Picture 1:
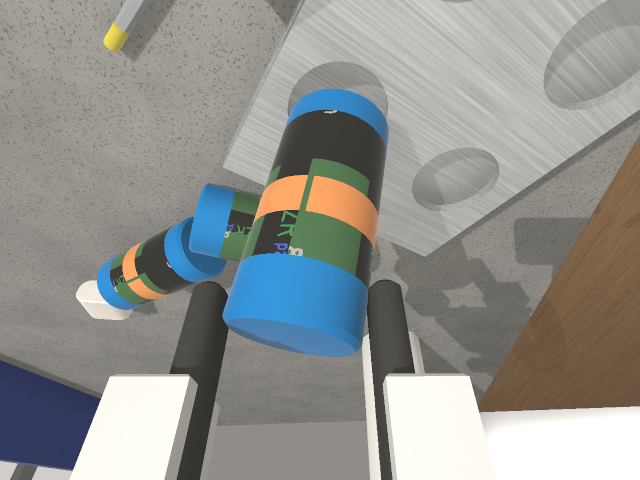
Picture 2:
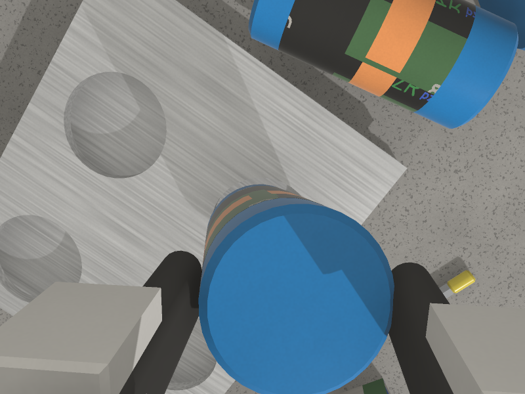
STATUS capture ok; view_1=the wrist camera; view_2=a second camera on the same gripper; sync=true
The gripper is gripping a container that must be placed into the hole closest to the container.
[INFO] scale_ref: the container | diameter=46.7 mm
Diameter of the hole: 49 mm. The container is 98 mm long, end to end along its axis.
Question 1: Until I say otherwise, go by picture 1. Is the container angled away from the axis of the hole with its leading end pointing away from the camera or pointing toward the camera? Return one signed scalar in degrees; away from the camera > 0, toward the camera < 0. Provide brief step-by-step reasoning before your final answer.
Leading end at (338, 130)
50 mm back along its center line: (317, 219)
If it were straight, that would be at (341, 206)
The difference has a component of 14.9 px away from the camera
At about 1.82 px/mm, that's 14.9 / 1.82 = 8.2 mm
Its tail end leans asin(8.2 / 50) = 9° that way, so its leading end points toward the camera
=> -9
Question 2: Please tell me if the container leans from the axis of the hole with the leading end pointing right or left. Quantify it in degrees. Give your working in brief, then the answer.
Leading end at (338, 130)
50 mm back along its center line: (317, 219)
If it were straight, that would be at (341, 206)
The difference has a component of 25.0 px left
At about 2.6 px/mm, that's 25.0 / 2.6 = 9.6 mm
Its tail end leans asin(9.6 / 50) = 11° that way, so its leading end points right
=> right, 11 degrees
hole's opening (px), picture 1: (337, 113)
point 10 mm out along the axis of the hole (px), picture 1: (338, 124)
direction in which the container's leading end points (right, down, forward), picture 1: [0.19, -0.86, 0.47]
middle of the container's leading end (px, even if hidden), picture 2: (259, 236)
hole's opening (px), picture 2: (261, 227)
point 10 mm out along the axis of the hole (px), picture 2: (259, 234)
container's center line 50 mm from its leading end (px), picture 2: (273, 260)
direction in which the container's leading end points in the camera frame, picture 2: [-0.11, -0.08, 0.99]
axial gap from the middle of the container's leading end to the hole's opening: 13.5 mm
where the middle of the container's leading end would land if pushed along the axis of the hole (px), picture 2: (261, 226)
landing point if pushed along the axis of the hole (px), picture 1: (337, 114)
